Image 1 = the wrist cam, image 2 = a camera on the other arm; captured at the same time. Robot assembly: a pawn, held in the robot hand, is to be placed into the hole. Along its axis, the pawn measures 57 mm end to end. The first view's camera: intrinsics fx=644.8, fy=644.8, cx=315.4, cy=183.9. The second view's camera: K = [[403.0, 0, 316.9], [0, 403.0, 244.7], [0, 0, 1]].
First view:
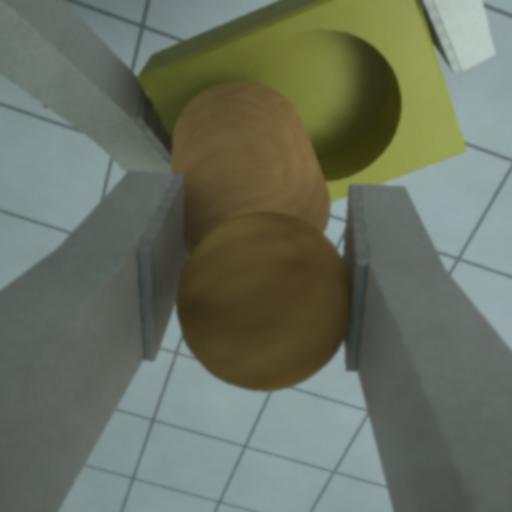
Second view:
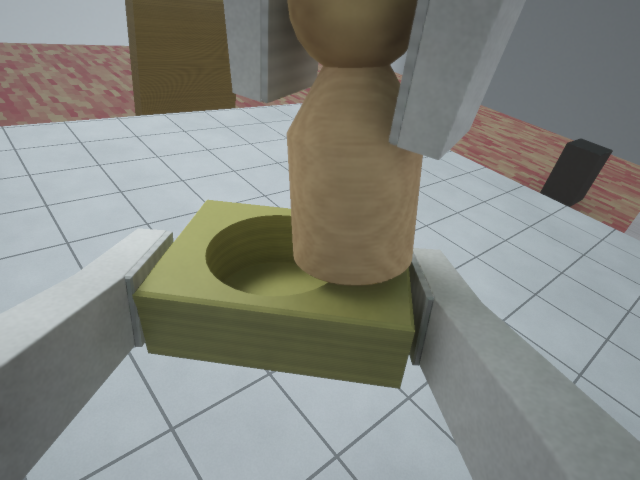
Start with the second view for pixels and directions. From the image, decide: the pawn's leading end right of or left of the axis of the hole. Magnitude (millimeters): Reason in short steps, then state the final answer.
Leading end at x=352, y=254, hole at x=276, y=249
Gap along the axis ≈ 1.6 mm
Pushed straight in, it lands at x=351, y=260
Its miss has a component of 74.9 px right
Scale that way ≈ 4.67 px/mm
Offset = 74.9 / 4.67 = 16.0 mm
Answer: Right, 16.0 mm
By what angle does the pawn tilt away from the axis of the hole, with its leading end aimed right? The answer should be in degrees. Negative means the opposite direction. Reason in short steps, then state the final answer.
Leading end at x=352, y=254
30 mm back along its center line: x=355, y=104
If it were straight, that would be at x=369, y=108
The difference has a component of 12.5 px left
At about 5.84 px/mm, that's 12.5 / 5.84 = 2.1 mm
Its tail end leans asin(2.1 / 30) = 4° that way, so its leading end points right
Answer: 4
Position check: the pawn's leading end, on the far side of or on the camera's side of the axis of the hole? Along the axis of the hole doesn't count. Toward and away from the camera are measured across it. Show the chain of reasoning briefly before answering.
The second view: leading end at x=352, y=254, hole at x=276, y=249
The first view: leading end at x=240, y=142, hole at x=321, y=110
Let g be the gap along the axis, d the offset away from the second view's camera, and s the offset to the right in the second view
s ≈ 16.0 mm
In the second view it looks -1.1 mm out along the axis: 0.82 g + 0.57 d - 0.06 s = -1.1
In the first view it looks 2.9 mm out along the axis: 0.34 g + 0.9 d + 0.28 s = 2.9
Solving: g = 1.4 mm, d = -2.3 mm
Answer: Camera's side
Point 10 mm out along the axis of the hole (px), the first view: x=325, y=129
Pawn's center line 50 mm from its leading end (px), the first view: x=269, y=322
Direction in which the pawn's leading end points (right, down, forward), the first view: [-0.17, -0.49, 0.86]
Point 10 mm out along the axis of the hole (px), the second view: x=276, y=209
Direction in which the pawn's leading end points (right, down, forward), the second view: [0.02, 0.88, 0.47]
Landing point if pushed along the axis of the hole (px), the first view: x=240, y=138
